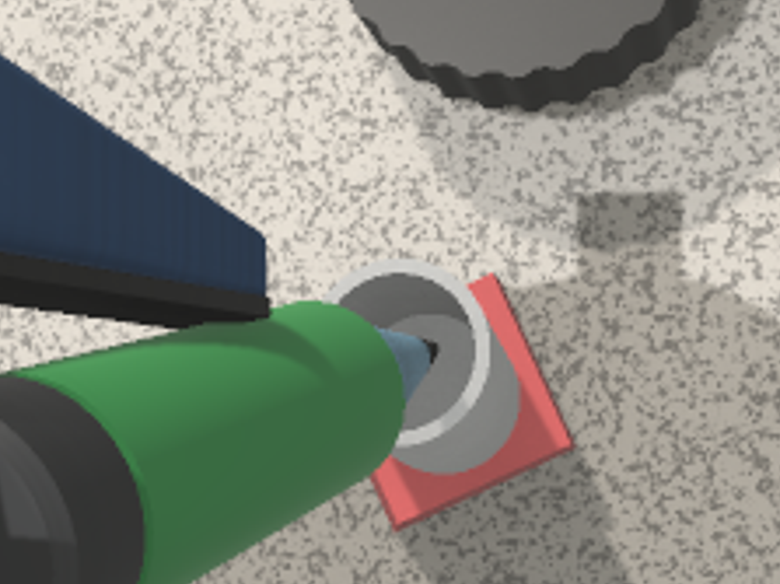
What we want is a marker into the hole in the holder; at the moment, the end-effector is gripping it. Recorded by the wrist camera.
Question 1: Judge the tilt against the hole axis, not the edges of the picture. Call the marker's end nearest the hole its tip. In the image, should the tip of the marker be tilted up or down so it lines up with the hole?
down
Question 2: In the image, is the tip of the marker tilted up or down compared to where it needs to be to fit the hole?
up
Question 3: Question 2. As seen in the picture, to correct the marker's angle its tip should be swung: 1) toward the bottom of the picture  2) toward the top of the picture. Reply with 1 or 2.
1
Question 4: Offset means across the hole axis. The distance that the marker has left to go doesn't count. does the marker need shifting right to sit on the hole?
no
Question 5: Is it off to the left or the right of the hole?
right
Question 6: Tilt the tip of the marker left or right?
Left
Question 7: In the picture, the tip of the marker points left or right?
right
